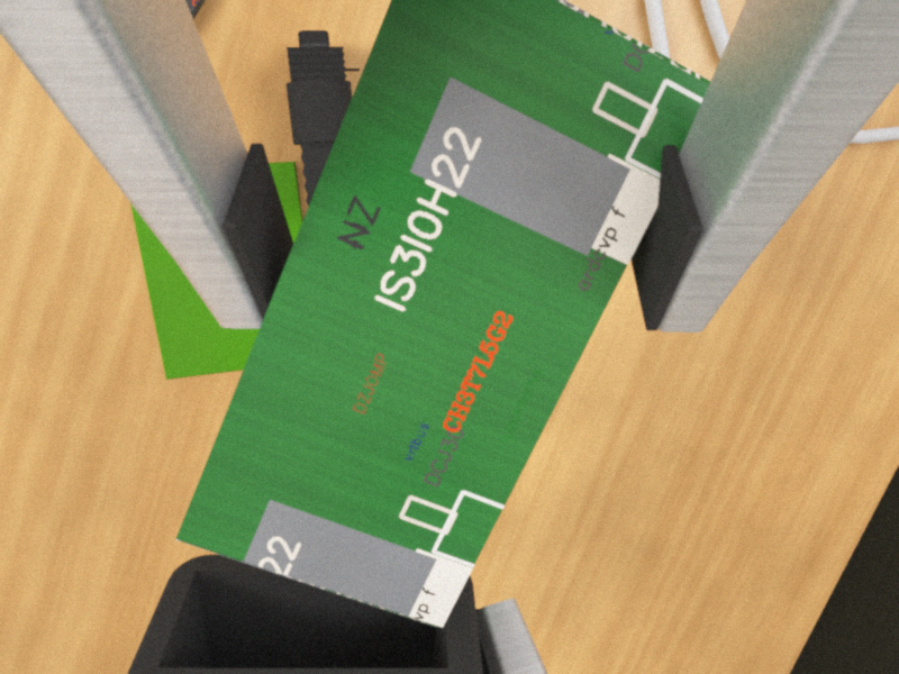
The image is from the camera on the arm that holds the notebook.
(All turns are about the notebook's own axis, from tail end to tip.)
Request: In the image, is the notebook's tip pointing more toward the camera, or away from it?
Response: away
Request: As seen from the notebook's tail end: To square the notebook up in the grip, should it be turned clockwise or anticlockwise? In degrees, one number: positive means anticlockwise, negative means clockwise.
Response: -6.4
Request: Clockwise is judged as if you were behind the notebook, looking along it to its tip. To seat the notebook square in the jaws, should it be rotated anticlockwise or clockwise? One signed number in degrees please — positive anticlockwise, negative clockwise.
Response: -6.4
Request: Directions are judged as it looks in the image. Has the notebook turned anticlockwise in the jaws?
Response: yes
